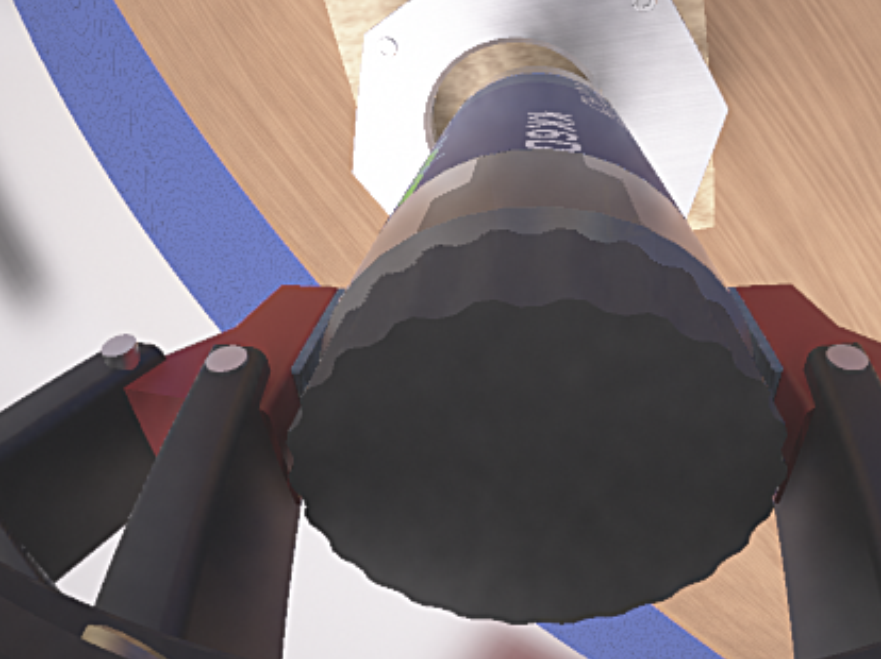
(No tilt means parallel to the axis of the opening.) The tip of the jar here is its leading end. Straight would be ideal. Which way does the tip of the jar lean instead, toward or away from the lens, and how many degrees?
Away from the lens, 9.9°
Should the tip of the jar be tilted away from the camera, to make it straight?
No
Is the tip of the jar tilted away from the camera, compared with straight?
Yes
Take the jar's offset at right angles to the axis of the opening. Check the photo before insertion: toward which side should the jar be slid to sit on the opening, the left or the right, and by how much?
The left, 6.0 mm
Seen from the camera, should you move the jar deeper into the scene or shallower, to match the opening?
Shallower
